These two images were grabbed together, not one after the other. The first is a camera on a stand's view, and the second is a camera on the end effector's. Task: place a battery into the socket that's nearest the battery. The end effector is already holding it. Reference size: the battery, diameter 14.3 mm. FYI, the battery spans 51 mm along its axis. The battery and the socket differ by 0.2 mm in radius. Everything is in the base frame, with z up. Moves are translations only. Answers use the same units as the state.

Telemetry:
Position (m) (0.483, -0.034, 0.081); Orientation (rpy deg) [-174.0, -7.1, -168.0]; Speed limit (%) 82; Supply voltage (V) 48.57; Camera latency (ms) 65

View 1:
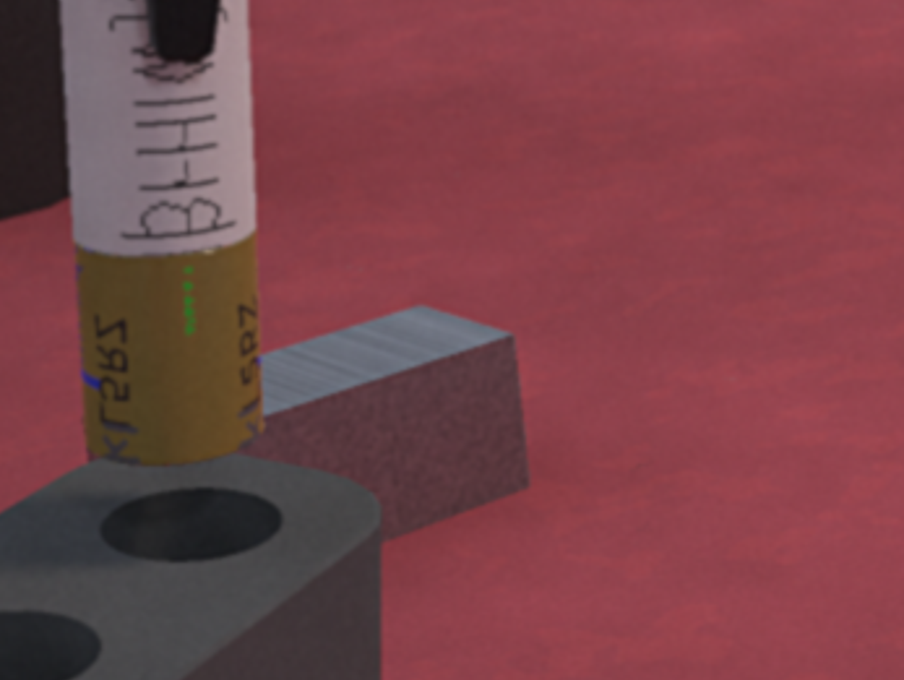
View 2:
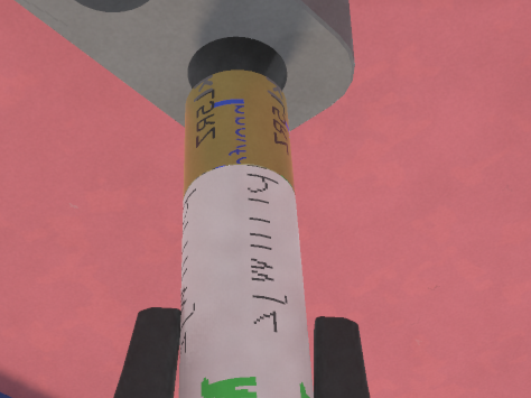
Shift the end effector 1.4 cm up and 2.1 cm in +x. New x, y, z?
(0.504, -0.034, 0.095)
